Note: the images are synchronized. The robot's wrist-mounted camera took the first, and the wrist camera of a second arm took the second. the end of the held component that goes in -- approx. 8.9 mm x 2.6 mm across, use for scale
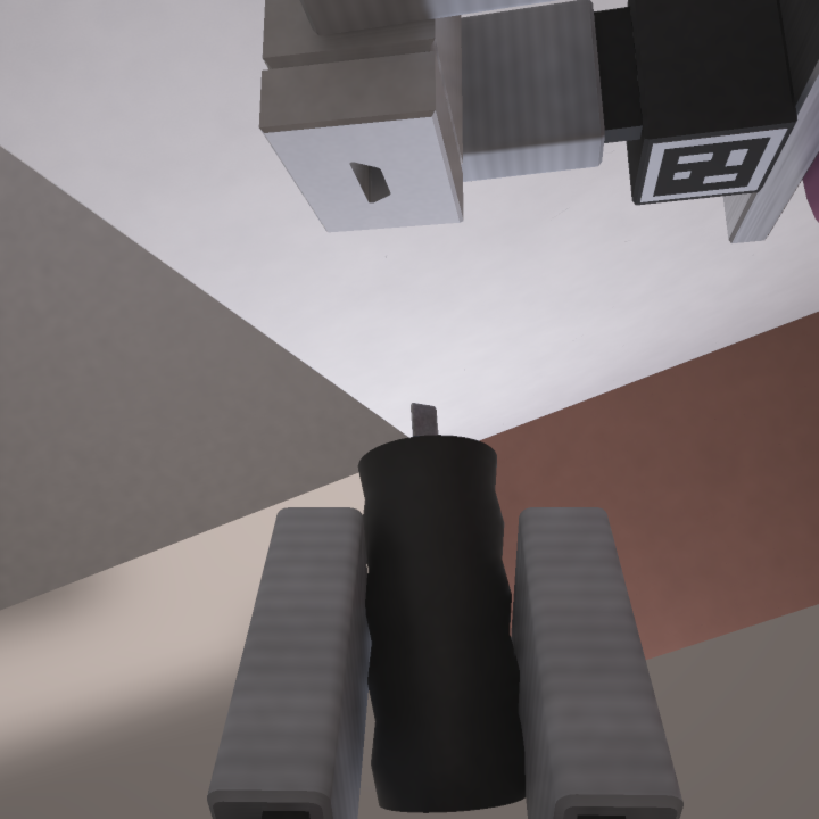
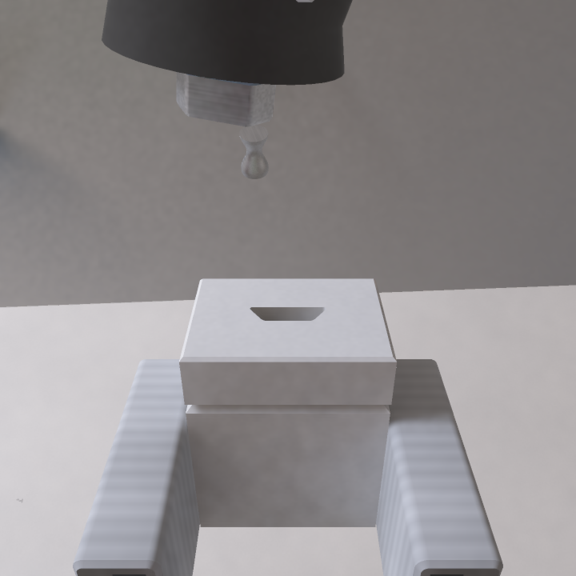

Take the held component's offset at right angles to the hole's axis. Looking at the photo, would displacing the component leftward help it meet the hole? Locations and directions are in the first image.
Yes
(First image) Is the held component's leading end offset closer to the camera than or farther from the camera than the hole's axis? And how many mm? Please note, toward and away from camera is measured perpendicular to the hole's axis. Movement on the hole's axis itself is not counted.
5.0 mm farther
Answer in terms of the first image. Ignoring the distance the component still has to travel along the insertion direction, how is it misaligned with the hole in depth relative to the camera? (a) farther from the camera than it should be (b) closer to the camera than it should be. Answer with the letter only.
a
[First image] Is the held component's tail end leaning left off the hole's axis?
No
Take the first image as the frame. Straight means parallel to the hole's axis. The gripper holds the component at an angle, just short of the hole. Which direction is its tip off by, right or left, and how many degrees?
Left, 3.7 degrees
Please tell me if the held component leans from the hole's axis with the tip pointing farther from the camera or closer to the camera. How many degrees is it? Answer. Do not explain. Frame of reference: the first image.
7.9 degrees farther
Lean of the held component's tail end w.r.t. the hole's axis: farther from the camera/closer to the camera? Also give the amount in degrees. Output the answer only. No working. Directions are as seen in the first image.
7.9 degrees closer
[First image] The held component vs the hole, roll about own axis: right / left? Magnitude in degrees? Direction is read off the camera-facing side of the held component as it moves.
8.2 degrees right
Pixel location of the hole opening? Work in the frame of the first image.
[372, 182]
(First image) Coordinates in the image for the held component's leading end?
[424, 415]
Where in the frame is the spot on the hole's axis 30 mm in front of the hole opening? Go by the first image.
[368, 461]
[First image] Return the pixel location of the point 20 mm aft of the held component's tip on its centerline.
[438, 607]
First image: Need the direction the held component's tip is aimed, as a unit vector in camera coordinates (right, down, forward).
[-0.06, -0.94, 0.34]
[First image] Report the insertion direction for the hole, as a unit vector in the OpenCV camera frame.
[0.00, -0.98, 0.21]
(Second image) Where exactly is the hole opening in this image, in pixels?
[287, 313]
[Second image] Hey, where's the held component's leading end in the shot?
[221, 116]
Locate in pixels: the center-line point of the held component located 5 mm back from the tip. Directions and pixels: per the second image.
[224, 58]
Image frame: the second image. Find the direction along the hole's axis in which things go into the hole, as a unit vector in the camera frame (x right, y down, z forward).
[0.00, 0.85, 0.53]
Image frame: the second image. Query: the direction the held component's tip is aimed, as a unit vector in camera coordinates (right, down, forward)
[-0.12, 0.79, 0.60]
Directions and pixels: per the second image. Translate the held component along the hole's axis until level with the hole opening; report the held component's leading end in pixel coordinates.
[234, 337]
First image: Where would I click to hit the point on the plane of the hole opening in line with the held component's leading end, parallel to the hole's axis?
[424, 204]
